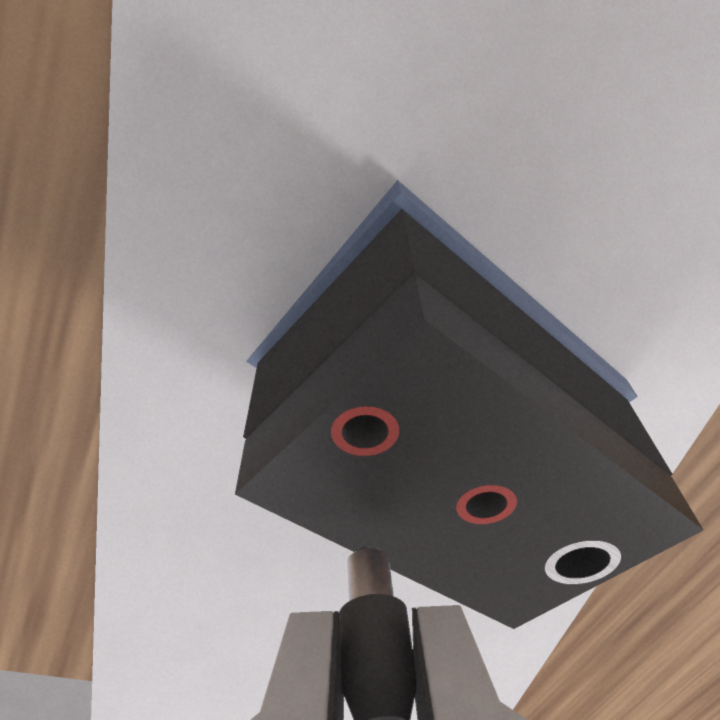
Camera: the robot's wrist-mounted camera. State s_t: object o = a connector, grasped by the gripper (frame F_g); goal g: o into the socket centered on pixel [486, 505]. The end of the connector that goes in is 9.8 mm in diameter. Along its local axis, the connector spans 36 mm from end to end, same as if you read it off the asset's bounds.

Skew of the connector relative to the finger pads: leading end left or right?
left
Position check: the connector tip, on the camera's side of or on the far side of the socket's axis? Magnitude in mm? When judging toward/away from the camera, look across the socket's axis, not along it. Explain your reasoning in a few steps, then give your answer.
Leading end at (367, 555), socket at (486, 505)
Gap along the axis ≈ 9.0 mm
Pushed straight in, it lands at (366, 523)
Its miss has a component of 3.6 px away from the camera
Scale that way ≈ 2.58 px/mm
Offset = 3.6 / 2.58 = 1.4 mm
=> far side, 1.4 mm
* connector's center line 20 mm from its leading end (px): (375, 640)
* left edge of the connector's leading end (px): (353, 557)
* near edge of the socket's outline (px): (486, 491)
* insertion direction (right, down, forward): [-0.03, -0.60, 0.80]
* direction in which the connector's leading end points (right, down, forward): [-0.07, -0.60, 0.80]
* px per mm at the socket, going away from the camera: 2.6
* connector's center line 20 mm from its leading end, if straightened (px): (370, 641)
